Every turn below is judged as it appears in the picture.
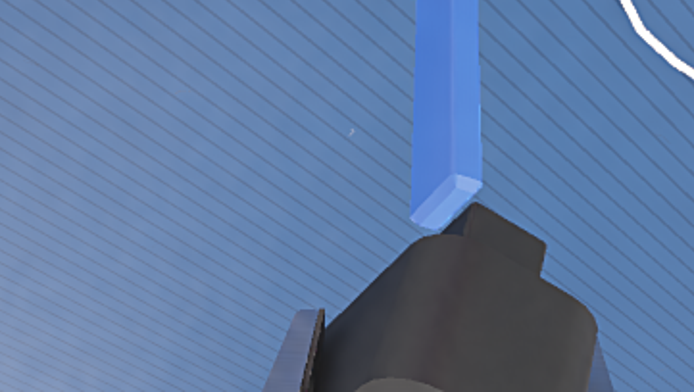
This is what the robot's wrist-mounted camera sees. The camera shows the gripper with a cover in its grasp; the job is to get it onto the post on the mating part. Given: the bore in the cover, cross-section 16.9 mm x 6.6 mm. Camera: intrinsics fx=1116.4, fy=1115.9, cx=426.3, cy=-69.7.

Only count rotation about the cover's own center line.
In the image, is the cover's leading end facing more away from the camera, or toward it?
Away
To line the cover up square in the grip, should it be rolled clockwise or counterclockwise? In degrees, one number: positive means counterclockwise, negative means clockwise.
28
